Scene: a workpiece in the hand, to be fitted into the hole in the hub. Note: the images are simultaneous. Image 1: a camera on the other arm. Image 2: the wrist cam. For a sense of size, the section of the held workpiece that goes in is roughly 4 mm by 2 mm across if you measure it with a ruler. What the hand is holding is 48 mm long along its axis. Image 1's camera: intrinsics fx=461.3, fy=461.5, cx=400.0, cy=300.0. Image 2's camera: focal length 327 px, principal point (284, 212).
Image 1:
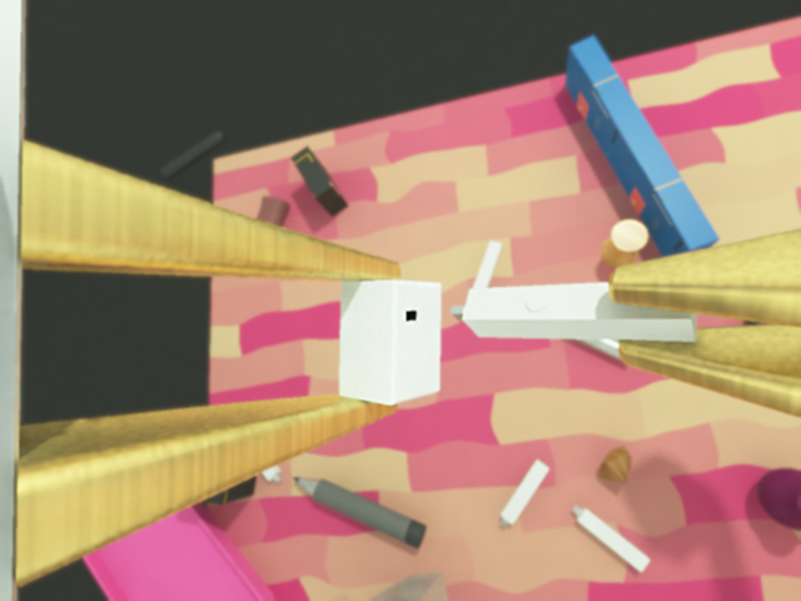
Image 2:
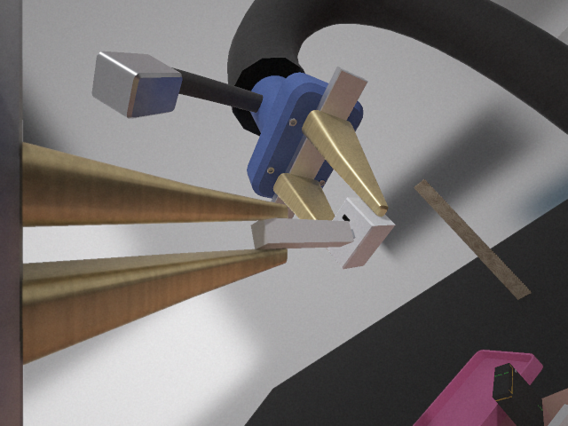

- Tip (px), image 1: (455, 313)

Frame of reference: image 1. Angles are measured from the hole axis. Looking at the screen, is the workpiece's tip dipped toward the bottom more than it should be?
Yes

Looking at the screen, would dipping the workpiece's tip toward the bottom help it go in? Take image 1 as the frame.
No
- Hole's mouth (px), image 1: (411, 315)
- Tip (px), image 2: (352, 234)
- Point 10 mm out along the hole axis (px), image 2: (330, 219)
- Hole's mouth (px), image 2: (345, 219)

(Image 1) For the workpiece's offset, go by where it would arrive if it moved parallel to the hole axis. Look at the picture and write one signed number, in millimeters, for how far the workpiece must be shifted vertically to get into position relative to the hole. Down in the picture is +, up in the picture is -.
+0.9 mm
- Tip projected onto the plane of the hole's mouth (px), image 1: (435, 312)

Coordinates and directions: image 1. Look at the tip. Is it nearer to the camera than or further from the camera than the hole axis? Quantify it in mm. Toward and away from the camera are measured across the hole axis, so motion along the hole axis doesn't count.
10.3 mm further

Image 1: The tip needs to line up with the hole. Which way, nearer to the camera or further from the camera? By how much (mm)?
10.3 mm nearer
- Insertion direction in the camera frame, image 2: [0.78, 0.00, 0.63]

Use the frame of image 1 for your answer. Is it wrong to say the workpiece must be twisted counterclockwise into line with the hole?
No

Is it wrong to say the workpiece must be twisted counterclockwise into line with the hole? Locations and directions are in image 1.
No
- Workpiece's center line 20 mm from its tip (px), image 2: (319, 234)
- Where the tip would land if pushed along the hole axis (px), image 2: (360, 233)

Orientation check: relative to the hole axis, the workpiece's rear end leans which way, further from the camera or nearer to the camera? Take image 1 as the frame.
Nearer

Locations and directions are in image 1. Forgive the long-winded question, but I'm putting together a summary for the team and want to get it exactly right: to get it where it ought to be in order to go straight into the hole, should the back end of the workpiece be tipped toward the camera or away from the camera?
Away
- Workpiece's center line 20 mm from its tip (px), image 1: (536, 312)
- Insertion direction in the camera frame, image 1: [-0.80, -0.02, 0.59]

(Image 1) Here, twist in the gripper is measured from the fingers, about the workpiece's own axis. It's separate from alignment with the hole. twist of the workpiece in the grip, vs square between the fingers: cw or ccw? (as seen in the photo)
ccw
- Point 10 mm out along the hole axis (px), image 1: (449, 317)

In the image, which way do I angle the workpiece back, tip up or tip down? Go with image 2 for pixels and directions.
Tip up

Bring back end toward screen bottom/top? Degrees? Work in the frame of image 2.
Toward screen bottom, 3°
